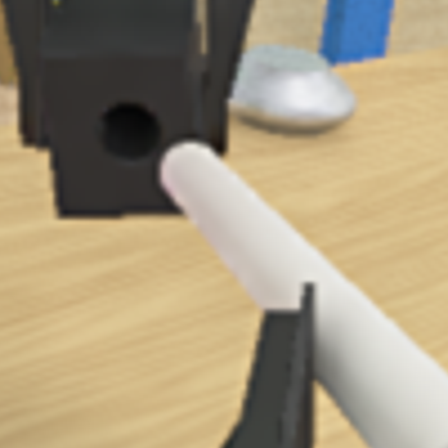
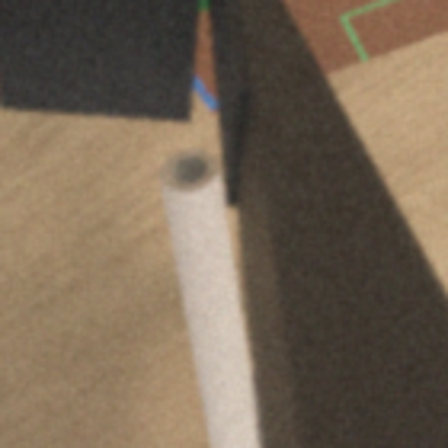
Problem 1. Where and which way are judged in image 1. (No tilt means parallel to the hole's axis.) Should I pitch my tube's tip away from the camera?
No.

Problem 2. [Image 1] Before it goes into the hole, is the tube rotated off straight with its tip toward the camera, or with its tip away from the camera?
It's rotated with its tip away from the camera.

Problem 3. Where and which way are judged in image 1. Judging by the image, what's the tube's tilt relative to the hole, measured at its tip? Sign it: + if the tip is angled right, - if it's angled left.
-8°

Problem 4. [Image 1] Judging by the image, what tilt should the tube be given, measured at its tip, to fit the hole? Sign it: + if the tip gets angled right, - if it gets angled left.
8°

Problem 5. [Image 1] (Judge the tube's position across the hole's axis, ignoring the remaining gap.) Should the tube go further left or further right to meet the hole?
left

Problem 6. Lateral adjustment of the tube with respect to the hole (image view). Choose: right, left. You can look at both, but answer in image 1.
Left

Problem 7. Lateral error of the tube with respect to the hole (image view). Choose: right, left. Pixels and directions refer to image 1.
Right

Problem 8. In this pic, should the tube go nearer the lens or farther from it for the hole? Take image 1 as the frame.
Farther

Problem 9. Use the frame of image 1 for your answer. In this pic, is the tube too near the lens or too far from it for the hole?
Too near
